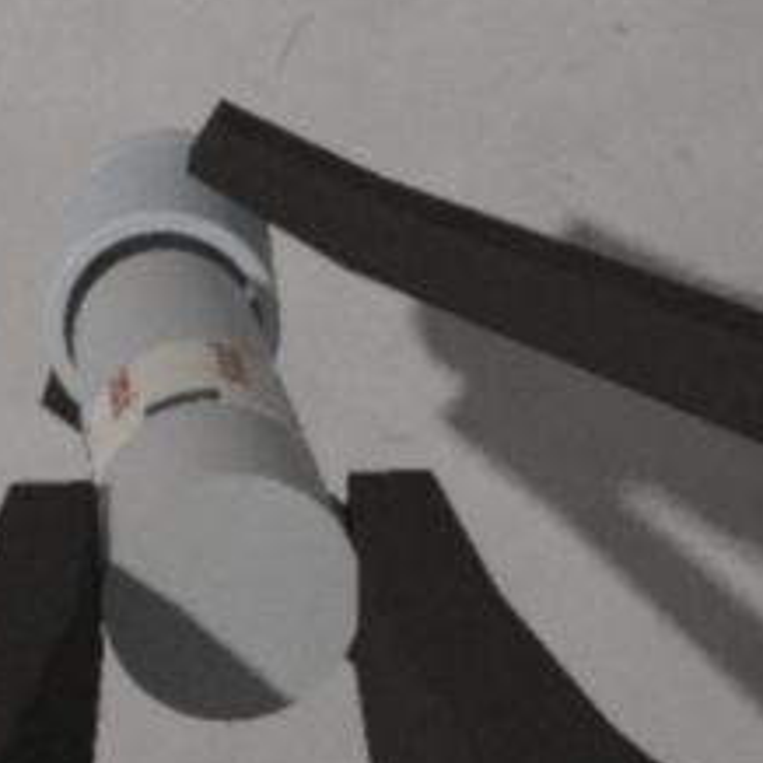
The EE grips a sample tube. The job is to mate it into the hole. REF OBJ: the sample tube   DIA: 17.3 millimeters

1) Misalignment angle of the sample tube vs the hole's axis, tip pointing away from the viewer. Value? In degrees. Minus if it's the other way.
3
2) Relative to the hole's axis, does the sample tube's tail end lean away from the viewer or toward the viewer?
toward
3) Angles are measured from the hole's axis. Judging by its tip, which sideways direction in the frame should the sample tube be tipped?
Right
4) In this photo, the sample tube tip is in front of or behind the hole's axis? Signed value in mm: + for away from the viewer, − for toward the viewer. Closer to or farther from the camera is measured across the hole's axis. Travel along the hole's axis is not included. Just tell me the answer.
0
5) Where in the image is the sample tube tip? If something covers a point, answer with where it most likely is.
[164, 336]
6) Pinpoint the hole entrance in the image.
[162, 327]
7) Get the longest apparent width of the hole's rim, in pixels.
199
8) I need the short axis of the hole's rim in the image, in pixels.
189
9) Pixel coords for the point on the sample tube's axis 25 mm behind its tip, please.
[185, 418]
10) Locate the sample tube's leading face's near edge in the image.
[167, 256]
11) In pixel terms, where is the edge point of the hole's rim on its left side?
[63, 323]
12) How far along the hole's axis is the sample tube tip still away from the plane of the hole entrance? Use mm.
3 mm
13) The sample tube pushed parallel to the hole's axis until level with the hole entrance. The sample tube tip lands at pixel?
[164, 325]
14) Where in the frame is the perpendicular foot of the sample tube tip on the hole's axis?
[162, 337]
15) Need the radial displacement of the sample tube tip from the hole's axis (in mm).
0
